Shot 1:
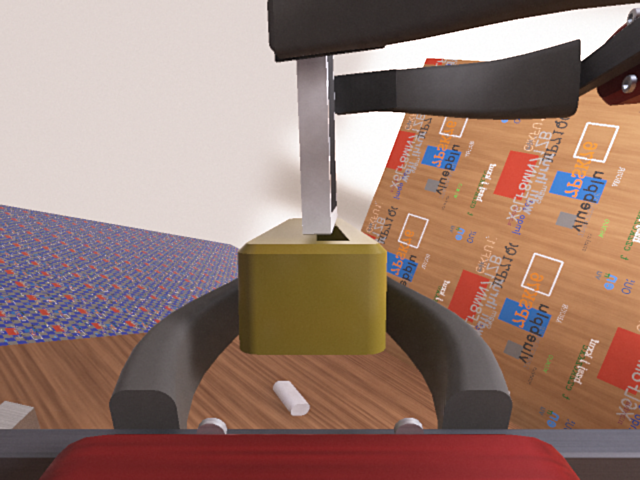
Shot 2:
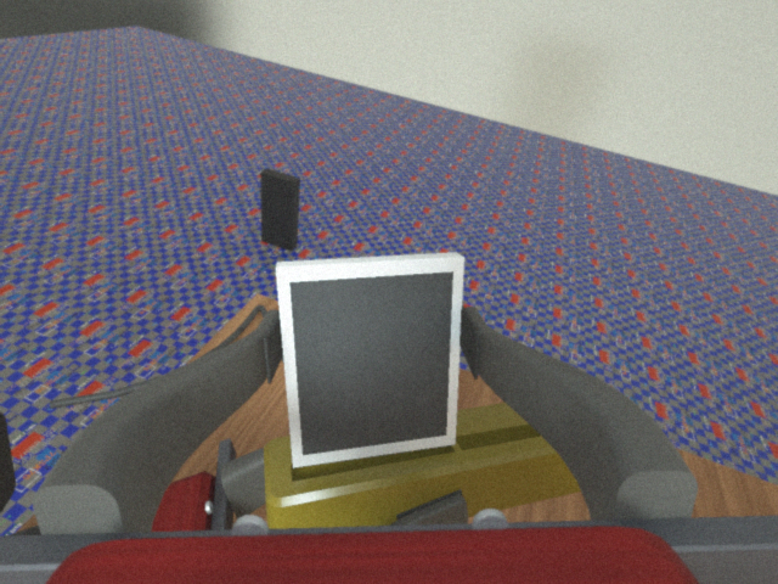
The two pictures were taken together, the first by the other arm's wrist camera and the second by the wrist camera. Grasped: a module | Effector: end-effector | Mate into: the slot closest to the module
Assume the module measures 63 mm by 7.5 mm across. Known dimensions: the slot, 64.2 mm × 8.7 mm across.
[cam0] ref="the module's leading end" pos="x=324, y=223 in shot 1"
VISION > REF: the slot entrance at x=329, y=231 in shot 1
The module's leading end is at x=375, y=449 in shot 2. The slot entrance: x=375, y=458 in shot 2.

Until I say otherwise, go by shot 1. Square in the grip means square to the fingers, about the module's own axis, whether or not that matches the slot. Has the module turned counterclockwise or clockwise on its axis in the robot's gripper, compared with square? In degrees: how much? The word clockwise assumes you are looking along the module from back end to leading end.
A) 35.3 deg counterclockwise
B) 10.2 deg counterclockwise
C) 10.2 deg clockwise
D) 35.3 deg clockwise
B
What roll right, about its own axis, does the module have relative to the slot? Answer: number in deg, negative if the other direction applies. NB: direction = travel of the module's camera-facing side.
-4.7
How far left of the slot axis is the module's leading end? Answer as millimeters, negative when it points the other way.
+2
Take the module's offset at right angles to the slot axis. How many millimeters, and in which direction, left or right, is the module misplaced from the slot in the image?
2 mm, left
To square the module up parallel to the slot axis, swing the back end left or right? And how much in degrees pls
right, 1.7 deg
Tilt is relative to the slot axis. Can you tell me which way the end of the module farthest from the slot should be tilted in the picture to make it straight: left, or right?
Right
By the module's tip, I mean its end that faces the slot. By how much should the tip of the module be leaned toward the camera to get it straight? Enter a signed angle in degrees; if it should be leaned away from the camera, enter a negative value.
1.8°
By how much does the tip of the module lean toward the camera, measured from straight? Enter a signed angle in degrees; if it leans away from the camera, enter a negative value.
-1.8°
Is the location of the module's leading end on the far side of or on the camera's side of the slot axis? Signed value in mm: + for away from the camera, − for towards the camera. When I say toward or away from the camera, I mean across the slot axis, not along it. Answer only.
0
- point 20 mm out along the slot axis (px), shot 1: x=329, y=172
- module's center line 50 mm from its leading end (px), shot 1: x=319, y=72
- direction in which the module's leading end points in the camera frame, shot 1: [0.03, 0.99, 0.12]
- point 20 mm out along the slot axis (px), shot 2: x=376, y=414
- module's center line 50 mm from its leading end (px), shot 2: x=373, y=331
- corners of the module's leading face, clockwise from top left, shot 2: x=293, y=455, x=448, y=433, x=455, y=444, x=293, y=468
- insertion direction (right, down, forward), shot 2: [-0.03, 0.95, 0.32]
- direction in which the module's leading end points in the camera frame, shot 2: [0.01, 0.95, 0.30]
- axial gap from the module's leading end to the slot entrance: 2 mm
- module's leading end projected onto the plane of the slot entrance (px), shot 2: x=375, y=455
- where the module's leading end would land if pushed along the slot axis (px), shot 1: x=324, y=231
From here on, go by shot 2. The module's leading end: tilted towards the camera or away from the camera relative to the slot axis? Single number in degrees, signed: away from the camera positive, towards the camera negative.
-1.2
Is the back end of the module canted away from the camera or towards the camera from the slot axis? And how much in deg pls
away, 1.2 deg
